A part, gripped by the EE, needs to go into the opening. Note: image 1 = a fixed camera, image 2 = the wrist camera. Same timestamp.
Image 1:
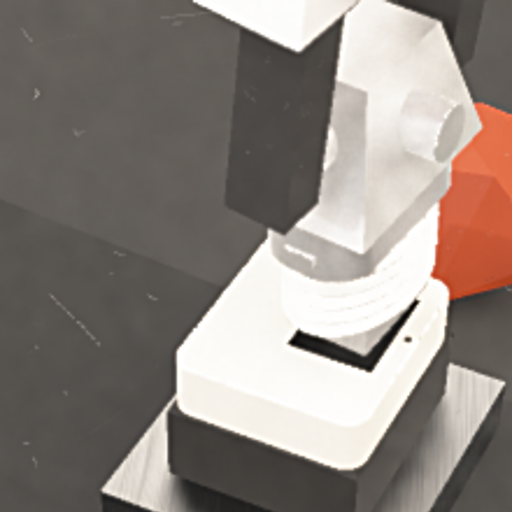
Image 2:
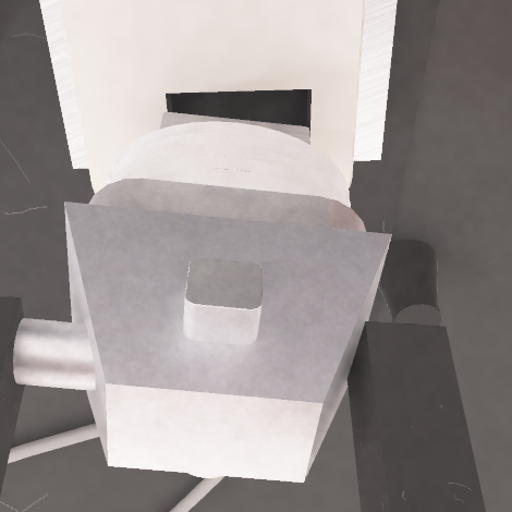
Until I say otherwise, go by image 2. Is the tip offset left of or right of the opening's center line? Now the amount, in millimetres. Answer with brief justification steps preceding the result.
Tip at [232, 163], opening at [240, 140]
Gap along the axis ≈ 6.9 mm
Pushed straight in, it lands at [232, 146]
Its miss has a component of 7.9 px left
Scale that way ≈ 4.79 px/mm
Offset = 7.9 / 4.79 = 1.6 mm
Answer: left, 1.6 mm

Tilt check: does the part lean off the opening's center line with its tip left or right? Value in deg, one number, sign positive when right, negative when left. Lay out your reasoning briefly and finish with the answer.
Tip at [232, 163]
50 mm back along its center line: [218, 330]
If it were straight, that would be at [231, 333]
The difference has a component of 12.5 px left
At about 6.29 px/mm, that's 12.5 / 6.29 = 2.0 mm
Its rear end leans asin(2.0 / 50) = 2° that way, so its tip points right
Answer: 2

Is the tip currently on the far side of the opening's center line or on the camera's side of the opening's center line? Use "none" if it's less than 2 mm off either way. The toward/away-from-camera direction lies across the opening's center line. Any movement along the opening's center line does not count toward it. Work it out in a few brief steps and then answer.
Image 2: tip at [232, 163], opening at [240, 140]
Image 1: tip at [358, 305], opening at [354, 322]
Let g be the gap along the axis, d the offset away from image 2's camera, and s the offset to the right in image 2
s ≈ -1.6 mm
In image 2 it looks 4.7 mm out along the axis: 0.5 g + 0.86 d + 0.01 s = 4.7
In image 1 it looks 3.9 mm out along the axis: 0.76 g - 0.26 d + 0.6 s = 3.9
Solving: g = 6.9 mm, d = 1.5 mm
Answer: none

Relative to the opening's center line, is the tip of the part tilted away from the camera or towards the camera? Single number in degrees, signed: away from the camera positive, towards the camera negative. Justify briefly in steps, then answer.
Tip at [232, 163]
50 mm back along its center line: [218, 330]
If it were straight, that would be at [231, 333]
The difference has a component of 2.5 px towards the camera
At about 4.57 px/mm, that's 2.5 / 4.57 = 0.5 mm
Its rear end leans asin(0.5 / 50) = 1° that way, so its tip points away from the camera
Answer: 1

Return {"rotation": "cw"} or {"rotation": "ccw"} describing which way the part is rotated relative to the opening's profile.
{"rotation": "cw"}
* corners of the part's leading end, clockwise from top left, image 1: [352, 258], [424, 289], [364, 356], [290, 323]
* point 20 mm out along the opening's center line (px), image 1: [358, 255]
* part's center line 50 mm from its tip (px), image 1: [364, 129]
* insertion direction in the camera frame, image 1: [-0.04, 0.67, 0.74]
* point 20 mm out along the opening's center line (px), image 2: [240, 194]
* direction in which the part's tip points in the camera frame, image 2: [0.03, -0.69, 0.73]
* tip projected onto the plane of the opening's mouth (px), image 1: [356, 328]

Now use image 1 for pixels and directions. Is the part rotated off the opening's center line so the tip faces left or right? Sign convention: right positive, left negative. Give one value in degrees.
1

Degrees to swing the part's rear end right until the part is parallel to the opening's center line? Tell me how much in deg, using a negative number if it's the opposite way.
1
